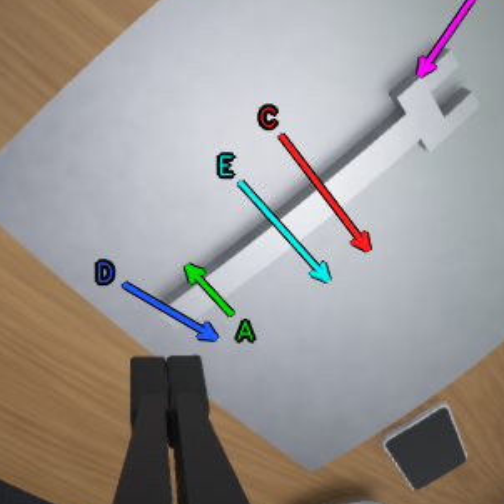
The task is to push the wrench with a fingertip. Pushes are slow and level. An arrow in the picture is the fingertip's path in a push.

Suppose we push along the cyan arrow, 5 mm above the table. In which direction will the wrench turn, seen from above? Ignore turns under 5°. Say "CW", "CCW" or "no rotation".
CCW
